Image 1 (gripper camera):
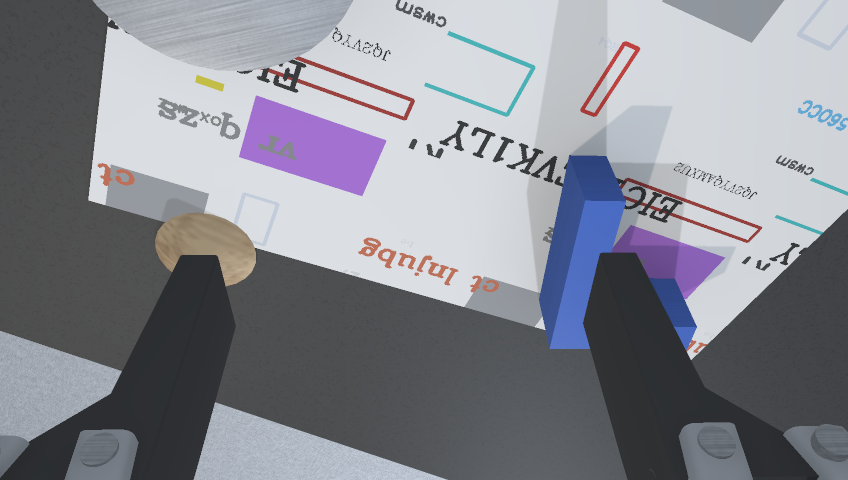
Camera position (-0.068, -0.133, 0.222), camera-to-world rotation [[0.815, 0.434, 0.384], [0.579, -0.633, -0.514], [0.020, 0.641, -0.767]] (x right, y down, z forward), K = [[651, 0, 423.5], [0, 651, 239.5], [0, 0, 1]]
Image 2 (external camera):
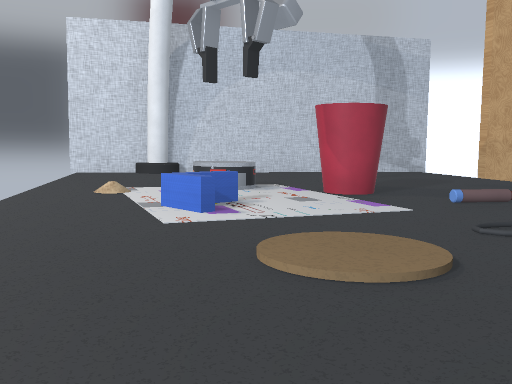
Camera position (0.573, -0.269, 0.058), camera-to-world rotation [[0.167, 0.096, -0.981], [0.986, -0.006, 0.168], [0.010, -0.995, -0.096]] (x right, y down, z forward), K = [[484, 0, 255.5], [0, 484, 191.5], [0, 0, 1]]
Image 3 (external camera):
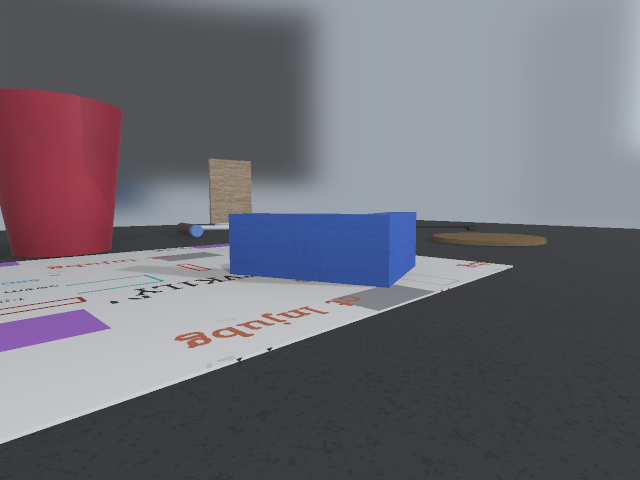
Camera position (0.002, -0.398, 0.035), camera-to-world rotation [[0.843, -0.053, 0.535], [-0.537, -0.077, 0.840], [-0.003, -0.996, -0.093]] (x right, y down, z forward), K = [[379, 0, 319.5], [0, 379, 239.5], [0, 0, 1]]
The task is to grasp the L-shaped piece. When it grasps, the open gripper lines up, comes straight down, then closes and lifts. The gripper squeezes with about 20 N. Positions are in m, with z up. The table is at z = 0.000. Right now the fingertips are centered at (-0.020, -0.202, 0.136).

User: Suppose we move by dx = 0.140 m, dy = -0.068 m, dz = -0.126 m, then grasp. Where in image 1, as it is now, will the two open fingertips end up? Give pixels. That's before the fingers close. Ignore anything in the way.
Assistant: (499, 309) and (641, 308)

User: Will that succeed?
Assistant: No.

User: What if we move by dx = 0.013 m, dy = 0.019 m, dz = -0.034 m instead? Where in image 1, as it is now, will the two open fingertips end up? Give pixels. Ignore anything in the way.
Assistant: (351, 153) and (659, 152)
